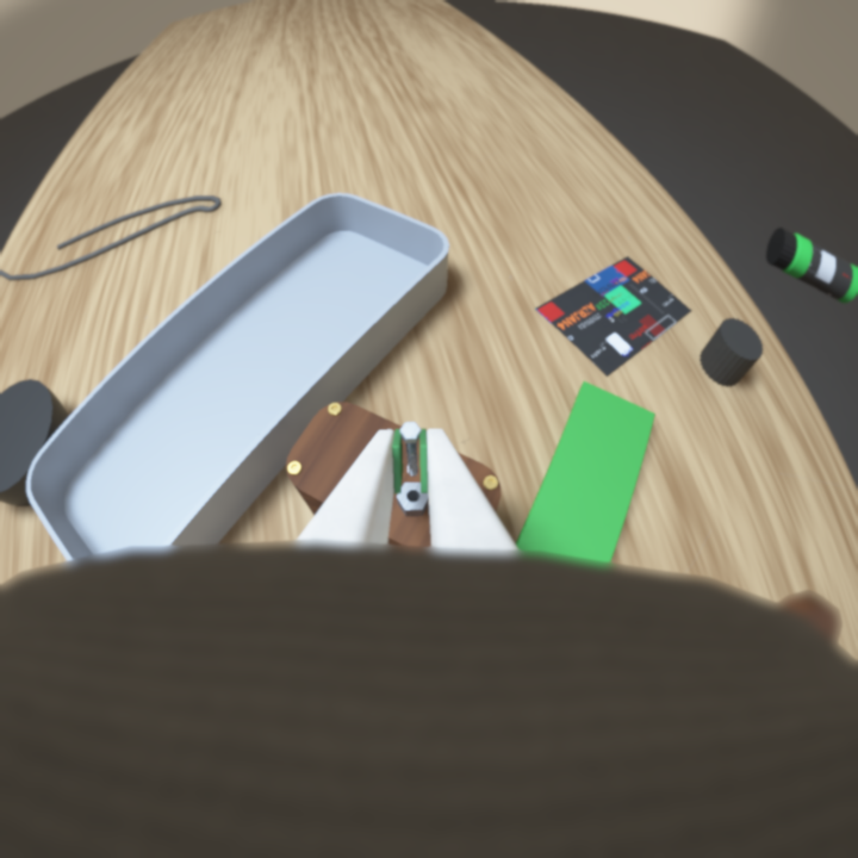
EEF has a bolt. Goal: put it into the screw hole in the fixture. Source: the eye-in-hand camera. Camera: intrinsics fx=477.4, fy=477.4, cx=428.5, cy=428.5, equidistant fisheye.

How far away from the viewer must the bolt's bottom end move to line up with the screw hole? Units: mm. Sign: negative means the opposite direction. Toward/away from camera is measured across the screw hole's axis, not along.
-4.5

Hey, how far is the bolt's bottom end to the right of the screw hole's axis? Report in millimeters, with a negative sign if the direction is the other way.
0.4

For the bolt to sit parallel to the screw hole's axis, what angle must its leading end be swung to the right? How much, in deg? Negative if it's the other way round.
-1

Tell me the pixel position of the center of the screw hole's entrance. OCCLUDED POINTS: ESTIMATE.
x=413, y=495

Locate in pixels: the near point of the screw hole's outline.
x=413, y=502

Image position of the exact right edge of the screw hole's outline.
x=419, y=495

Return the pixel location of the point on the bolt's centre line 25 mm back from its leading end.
x=410, y=433

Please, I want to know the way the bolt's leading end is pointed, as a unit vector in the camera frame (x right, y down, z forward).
[0.00, 0.47, 0.88]

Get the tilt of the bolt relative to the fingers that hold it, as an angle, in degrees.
41°

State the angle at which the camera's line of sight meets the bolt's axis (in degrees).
23°

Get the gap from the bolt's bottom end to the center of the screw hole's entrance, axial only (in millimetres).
8.5 mm

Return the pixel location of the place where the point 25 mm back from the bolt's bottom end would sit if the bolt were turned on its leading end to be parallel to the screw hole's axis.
x=411, y=433

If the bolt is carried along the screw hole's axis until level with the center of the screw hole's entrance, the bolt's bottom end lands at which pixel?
x=413, y=482
